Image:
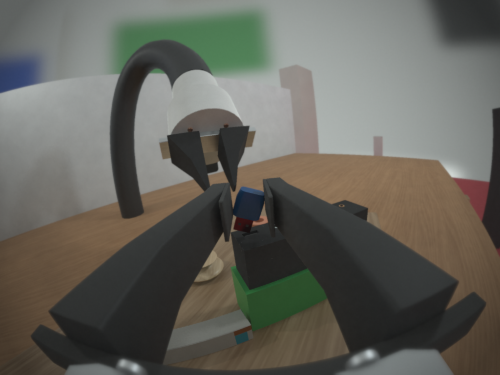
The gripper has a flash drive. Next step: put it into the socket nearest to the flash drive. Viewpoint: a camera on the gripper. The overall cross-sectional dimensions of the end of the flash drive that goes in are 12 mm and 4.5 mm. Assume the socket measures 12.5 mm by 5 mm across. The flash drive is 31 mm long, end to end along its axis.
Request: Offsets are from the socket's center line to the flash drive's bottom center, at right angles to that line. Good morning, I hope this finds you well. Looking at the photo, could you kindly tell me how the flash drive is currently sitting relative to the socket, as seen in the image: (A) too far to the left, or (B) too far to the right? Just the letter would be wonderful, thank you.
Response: A

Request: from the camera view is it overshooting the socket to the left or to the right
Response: to the left

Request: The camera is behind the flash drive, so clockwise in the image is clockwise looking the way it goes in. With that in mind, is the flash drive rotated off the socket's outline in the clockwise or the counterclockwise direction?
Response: It's rotated off in the clockwise direction.

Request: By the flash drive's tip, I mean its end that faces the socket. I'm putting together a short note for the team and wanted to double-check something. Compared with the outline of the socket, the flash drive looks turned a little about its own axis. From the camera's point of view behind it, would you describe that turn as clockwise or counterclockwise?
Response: Clockwise

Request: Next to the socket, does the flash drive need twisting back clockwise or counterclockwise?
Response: counterclockwise

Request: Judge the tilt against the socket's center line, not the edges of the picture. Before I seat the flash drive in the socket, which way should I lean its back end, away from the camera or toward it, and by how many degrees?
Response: Away from the camera, by 8.4 degrees.

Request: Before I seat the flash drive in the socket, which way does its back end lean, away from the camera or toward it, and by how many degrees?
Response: Toward the camera, by 8.4 degrees.

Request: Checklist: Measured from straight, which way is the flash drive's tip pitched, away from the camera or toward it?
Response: The tip is pitched 8.4° away from the camera.

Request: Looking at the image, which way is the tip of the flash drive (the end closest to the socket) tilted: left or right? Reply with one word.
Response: left

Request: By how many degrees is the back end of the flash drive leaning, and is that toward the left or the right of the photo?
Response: 19.8°, toward the right.

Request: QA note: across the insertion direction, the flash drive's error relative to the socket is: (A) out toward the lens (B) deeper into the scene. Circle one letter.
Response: A

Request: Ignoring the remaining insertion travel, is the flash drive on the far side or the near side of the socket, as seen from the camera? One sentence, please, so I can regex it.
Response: It is on the near side.
